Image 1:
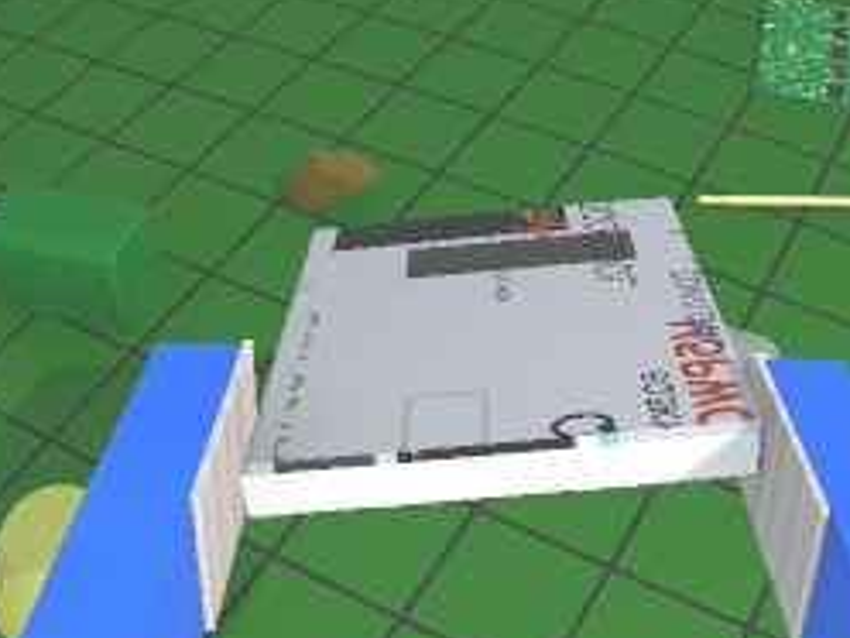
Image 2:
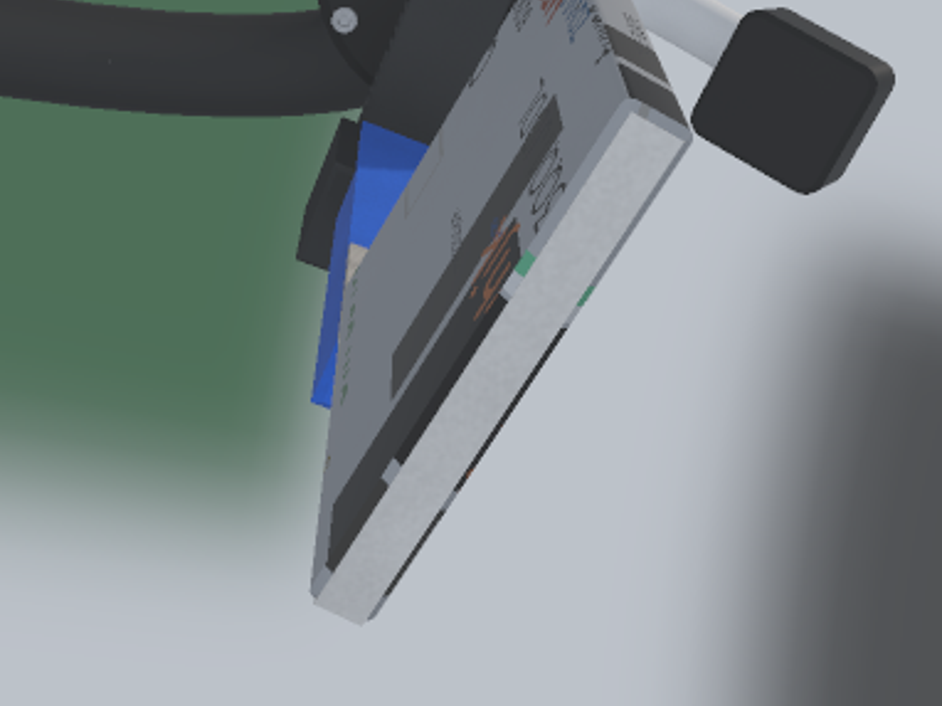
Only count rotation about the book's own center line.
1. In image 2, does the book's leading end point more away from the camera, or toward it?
Toward
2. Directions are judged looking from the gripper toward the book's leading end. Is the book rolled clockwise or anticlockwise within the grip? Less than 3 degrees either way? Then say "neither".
Anticlockwise
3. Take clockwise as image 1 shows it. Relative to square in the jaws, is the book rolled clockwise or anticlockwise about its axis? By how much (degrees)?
7 degrees anticlockwise
